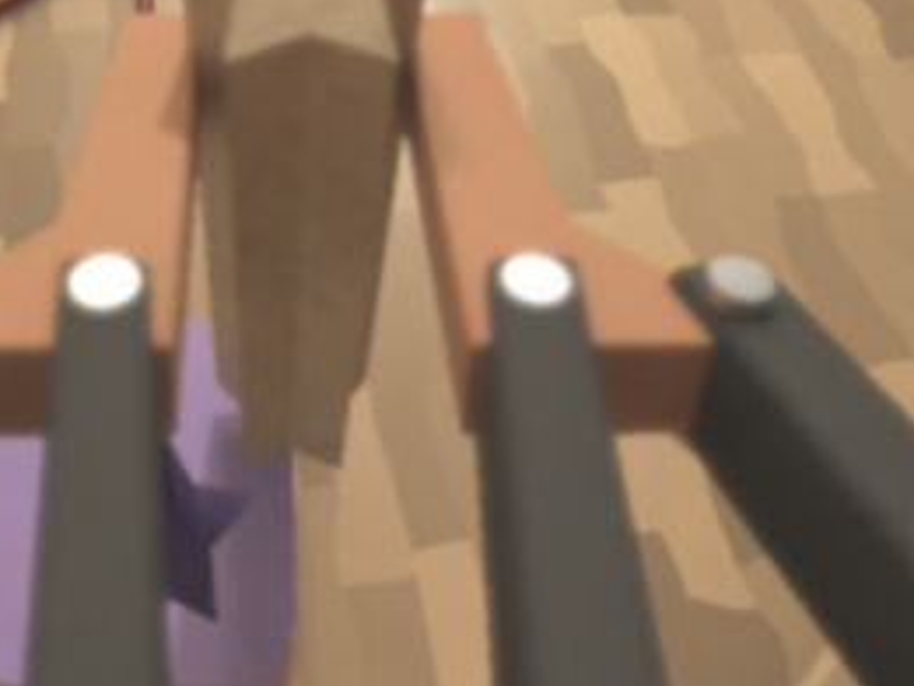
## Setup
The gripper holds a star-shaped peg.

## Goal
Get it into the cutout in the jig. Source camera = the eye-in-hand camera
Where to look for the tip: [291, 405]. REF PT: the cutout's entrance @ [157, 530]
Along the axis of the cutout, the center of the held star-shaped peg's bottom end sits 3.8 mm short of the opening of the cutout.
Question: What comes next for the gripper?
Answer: Shift the star-shaped peg 22.2 mm left and 16.0 mm to the near side. Then slide it straight in.
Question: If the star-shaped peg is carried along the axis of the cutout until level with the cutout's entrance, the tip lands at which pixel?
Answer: [290, 414]
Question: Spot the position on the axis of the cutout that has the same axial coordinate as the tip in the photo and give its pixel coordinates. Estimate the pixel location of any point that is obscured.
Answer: [155, 522]
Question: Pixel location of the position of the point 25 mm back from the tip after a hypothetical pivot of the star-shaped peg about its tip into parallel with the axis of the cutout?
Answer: [295, 338]
